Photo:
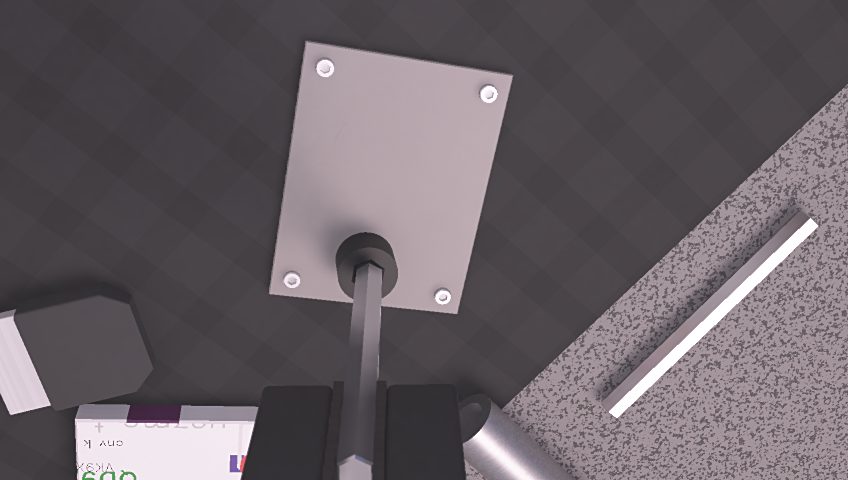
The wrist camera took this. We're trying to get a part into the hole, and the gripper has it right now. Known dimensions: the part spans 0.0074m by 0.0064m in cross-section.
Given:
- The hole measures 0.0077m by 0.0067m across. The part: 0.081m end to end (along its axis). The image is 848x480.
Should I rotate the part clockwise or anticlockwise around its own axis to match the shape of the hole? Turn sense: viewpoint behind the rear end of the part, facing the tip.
clockwise
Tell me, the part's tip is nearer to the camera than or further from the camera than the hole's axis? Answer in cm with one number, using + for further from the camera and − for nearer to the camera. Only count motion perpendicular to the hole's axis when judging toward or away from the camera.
-0.17
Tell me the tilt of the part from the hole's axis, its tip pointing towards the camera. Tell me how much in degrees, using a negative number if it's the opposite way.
-2
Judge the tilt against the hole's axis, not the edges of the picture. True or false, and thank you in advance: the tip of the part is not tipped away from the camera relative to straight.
False
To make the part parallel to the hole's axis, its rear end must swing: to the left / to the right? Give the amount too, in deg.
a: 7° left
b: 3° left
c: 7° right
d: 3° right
c
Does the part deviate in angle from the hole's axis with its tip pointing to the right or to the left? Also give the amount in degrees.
7° right
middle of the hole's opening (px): (368, 275)
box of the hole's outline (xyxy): [354, 262, 381, 287]
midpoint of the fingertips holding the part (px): (360, 402)
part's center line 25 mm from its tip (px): (366, 322)
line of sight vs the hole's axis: 27°
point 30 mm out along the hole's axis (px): (379, 332)
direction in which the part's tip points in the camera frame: [-0.02, -0.39, 0.92]
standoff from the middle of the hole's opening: 0.37 cm
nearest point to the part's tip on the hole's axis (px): (369, 281)
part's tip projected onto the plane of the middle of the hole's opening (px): (368, 269)
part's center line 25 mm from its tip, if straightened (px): (379, 323)
